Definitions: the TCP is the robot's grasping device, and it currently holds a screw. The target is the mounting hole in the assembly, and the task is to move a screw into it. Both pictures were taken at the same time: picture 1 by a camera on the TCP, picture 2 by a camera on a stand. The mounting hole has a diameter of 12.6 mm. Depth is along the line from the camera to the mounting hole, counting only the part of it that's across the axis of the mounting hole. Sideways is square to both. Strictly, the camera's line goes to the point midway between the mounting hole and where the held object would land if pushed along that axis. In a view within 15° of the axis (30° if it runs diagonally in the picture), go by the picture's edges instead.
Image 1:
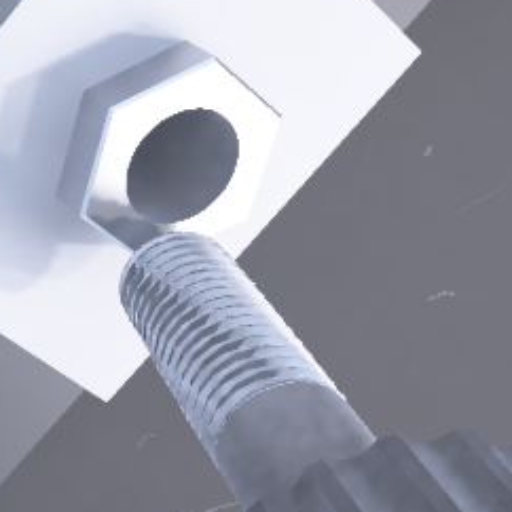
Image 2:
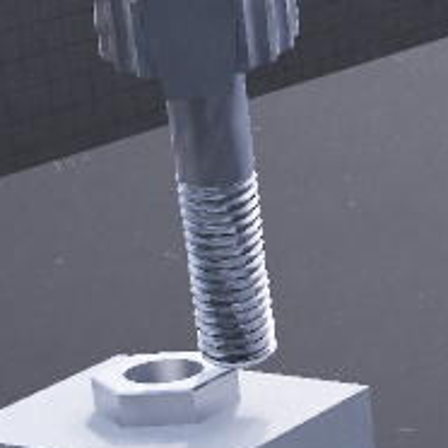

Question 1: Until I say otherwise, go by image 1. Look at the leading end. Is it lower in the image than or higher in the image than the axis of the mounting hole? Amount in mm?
lower, 9.4 mm
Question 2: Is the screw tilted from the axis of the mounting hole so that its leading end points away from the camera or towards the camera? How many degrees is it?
away, 11.3°
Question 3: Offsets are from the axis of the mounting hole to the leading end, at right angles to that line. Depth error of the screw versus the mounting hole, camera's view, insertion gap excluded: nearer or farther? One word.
farther
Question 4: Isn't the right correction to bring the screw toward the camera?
Yes
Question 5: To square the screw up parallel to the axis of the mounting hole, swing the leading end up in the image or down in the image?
down
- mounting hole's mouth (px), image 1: (182, 167)
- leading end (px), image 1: (173, 280)
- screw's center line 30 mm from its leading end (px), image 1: (280, 434)
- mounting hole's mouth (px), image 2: (163, 371)
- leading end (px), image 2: (238, 350)
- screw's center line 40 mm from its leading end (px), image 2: (208, 114)
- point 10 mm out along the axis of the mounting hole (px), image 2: (156, 308)
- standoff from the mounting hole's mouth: 2.2 mm
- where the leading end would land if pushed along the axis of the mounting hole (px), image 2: (239, 363)
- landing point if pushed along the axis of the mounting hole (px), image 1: (162, 271)
